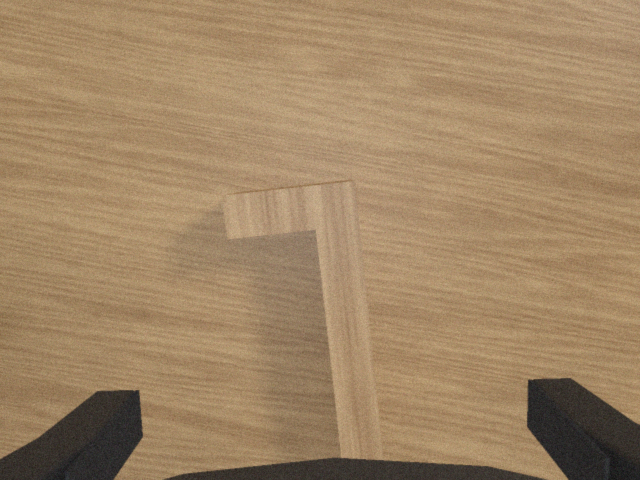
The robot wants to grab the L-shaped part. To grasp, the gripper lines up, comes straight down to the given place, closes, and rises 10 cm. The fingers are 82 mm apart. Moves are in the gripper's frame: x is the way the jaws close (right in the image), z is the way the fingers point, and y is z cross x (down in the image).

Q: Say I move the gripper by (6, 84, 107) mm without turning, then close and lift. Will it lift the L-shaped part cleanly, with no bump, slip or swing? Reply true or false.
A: false

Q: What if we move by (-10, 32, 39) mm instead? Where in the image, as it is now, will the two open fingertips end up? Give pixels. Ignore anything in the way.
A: (162, 456) and (439, 449)
